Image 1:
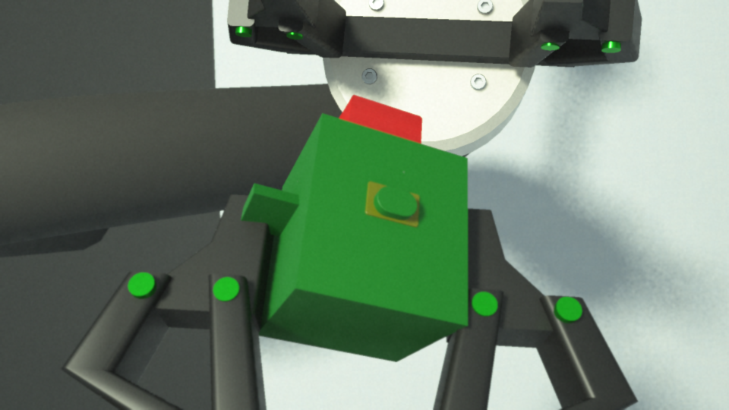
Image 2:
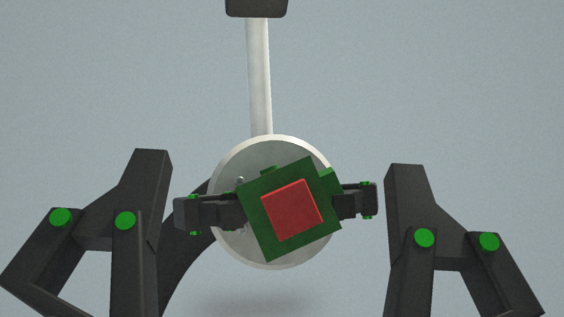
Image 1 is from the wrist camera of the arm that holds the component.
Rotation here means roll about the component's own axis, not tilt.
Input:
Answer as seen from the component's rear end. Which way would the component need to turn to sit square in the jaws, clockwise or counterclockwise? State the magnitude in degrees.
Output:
19 degrees counterclockwise
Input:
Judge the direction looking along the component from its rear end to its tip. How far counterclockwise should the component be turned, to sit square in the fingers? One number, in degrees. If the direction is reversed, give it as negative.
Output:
19
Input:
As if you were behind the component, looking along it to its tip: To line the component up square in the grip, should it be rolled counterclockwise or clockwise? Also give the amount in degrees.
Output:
19 degrees counterclockwise
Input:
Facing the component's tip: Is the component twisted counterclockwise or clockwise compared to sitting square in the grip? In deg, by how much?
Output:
19 degrees counterclockwise
